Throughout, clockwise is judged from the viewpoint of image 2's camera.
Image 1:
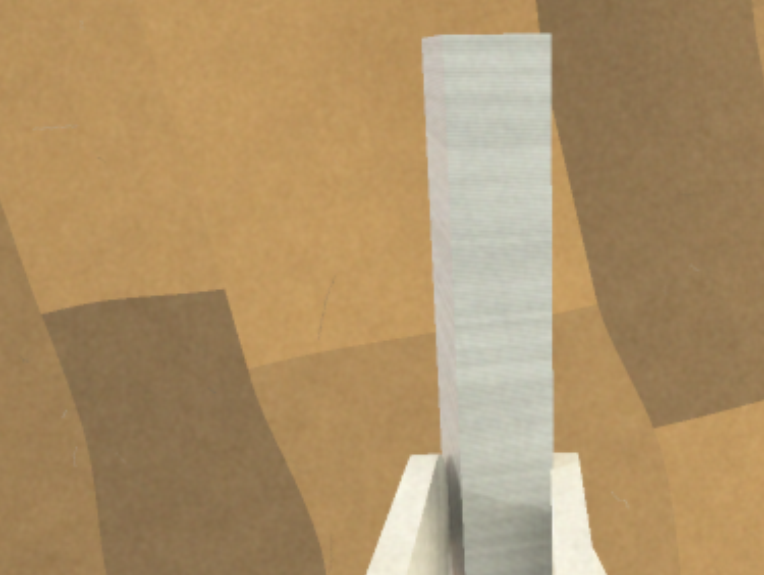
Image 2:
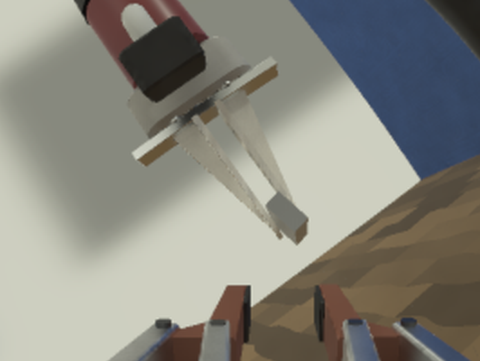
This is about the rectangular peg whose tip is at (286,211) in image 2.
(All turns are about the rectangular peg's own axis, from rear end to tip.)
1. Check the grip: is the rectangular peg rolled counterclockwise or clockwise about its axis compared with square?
counterclockwise
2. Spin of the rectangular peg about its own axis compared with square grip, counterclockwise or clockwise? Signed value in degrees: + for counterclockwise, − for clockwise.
13
